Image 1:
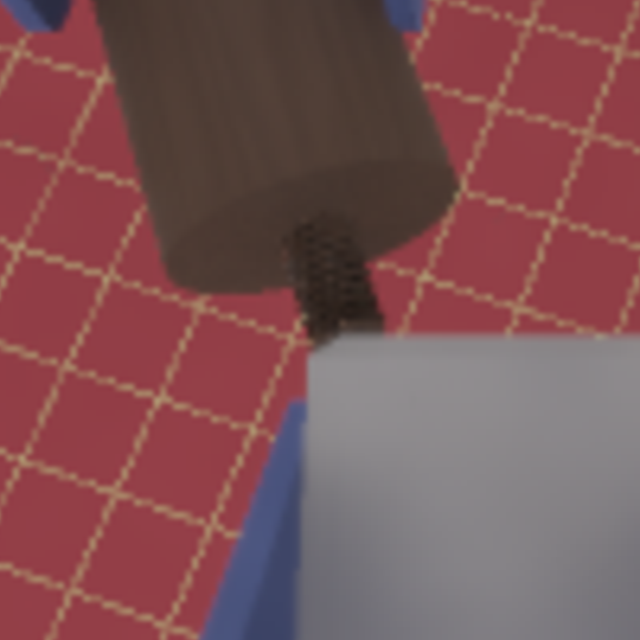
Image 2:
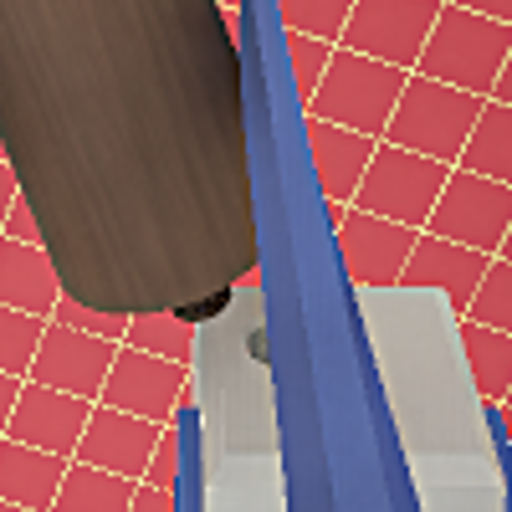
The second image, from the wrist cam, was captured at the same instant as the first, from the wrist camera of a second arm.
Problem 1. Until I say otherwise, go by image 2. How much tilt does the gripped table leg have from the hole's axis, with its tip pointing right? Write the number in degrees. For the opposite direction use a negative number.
19.0
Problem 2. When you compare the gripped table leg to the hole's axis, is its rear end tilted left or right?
left
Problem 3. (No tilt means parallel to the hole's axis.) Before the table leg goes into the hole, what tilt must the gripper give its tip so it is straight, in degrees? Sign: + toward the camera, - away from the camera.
+2.6°
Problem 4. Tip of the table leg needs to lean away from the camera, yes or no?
No
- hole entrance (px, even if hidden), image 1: [453, 393]
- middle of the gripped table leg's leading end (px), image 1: [350, 339]
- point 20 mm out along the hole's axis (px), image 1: [457, 196]
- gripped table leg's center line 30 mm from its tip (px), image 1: [262, 68]
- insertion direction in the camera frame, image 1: [0.00, 0.96, -0.29]
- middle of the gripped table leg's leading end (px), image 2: [202, 301]
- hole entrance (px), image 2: [283, 339]
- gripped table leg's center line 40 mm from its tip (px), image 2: [93, 32]
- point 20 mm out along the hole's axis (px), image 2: [289, 204]
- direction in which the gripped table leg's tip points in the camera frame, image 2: [0.32, 0.87, 0.38]
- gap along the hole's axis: 5.4 mm
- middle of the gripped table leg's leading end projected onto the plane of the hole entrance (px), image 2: [202, 336]
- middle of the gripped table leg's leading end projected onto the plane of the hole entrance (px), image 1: [348, 394]
